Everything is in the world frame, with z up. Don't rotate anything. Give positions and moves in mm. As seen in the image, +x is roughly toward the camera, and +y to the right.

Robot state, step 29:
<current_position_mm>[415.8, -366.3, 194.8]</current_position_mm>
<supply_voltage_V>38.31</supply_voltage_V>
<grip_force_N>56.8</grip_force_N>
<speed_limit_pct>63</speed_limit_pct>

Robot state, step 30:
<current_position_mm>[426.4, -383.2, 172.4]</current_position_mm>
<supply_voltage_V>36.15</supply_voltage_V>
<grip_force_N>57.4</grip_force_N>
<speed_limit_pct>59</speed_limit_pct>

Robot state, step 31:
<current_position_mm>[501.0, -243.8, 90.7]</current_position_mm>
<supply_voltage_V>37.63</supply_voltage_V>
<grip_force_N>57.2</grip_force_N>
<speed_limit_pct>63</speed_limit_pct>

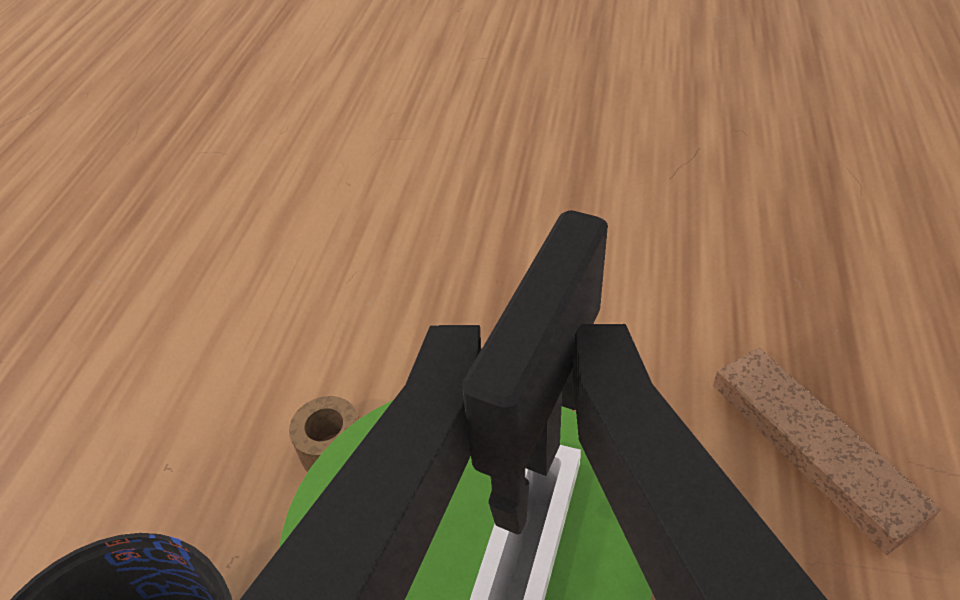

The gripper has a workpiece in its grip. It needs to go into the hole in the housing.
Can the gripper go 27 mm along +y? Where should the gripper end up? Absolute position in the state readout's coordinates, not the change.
[501.0, -216.8, 90.7]
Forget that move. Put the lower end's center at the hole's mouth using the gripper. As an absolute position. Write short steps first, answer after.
Now at [501.0, -243.8, 90.7]
Move by [5.9, -3.2, -19.4]
x: 501.0 + 5.9 = 506.9
y: -243.8 - 3.2 = -247.0
z: 90.7 - 19.4 = 71.3
Answer: [506.9, -247.0, 71.3]
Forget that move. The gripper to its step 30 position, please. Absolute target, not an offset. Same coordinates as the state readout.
[426.4, -383.2, 172.4]
